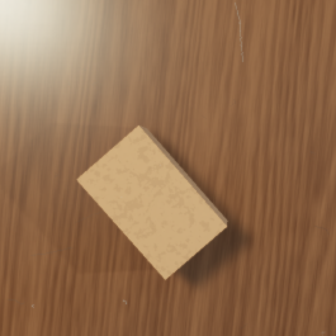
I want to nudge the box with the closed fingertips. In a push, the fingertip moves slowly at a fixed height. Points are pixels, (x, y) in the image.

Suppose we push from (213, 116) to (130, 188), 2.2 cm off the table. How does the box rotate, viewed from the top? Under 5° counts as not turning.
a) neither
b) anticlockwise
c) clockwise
b
